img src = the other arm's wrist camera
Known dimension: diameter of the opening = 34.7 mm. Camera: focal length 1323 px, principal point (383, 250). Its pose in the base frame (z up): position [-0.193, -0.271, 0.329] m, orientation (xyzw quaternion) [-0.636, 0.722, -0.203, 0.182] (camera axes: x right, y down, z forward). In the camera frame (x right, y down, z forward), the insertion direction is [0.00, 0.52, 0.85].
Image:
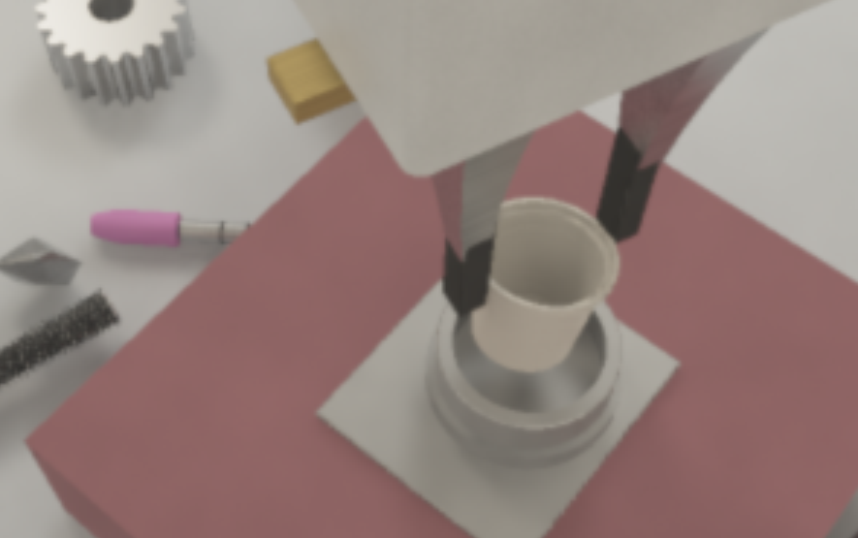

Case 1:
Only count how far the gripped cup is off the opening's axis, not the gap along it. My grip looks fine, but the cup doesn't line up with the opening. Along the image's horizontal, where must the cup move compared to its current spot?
To the right of it.
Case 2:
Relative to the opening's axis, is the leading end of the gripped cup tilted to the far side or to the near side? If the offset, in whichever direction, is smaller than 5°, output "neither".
near side
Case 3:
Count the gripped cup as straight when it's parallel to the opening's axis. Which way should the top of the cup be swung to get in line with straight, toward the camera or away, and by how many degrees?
Toward the camera, 10.9°
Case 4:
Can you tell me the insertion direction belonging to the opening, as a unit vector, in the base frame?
[0.00, 0.00, -1.00]
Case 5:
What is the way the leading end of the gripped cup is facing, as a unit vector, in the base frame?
[-0.15, 0.13, -0.98]
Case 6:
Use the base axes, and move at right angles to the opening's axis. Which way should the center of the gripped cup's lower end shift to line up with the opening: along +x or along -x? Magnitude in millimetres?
-x, 2 mm
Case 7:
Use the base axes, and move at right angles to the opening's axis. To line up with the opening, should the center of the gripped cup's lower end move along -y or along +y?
-y
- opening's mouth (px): (529, 342)
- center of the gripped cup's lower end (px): (522, 330)
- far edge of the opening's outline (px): (541, 277)
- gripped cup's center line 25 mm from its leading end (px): (543, 257)
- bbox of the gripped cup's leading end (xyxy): [472, 291, 572, 371]
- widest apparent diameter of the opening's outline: 156 px
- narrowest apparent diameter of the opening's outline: 135 px
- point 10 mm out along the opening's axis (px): (533, 320)
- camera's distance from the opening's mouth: 29.9 cm
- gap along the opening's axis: 2 mm
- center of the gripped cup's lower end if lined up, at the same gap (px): (530, 337)
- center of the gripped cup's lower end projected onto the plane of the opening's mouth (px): (521, 335)
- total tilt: 11.6°
